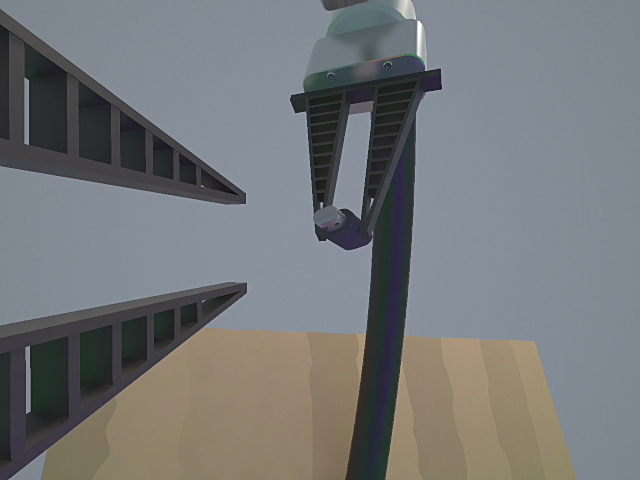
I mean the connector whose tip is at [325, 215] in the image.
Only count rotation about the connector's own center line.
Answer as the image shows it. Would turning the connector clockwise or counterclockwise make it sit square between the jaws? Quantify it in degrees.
Clockwise, 16°

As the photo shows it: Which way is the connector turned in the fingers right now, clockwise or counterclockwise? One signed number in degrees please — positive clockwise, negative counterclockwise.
-16
